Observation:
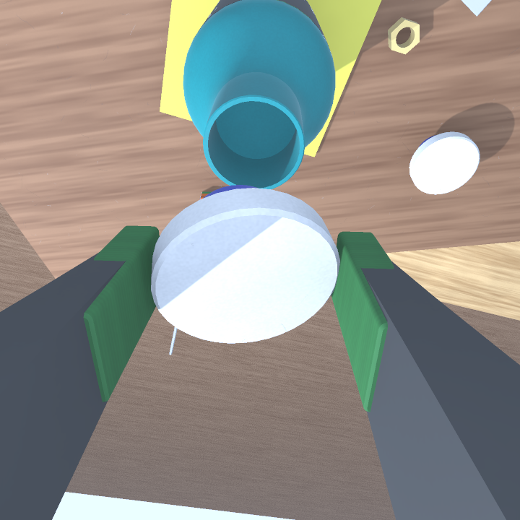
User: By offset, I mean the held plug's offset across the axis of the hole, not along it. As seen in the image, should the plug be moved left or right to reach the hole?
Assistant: Right

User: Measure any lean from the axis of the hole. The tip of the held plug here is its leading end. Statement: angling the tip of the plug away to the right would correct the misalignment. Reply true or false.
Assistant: true

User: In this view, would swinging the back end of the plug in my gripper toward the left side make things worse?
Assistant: No

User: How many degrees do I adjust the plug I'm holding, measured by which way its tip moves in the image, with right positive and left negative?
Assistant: 11°

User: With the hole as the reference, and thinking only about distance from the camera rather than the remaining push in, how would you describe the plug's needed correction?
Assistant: Closer to the camera
